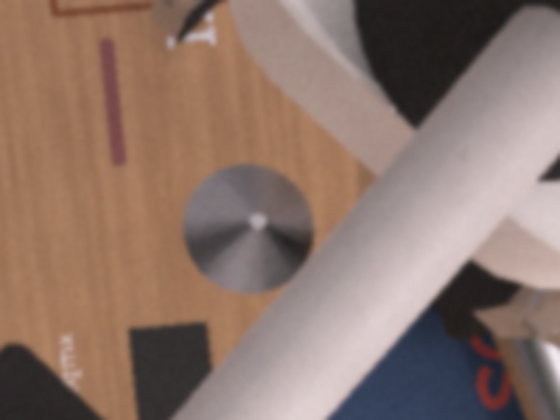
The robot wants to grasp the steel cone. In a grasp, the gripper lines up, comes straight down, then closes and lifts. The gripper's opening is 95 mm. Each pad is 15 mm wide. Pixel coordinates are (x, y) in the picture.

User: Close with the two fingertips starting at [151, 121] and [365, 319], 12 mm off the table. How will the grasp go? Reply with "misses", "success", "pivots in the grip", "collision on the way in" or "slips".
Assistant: slips
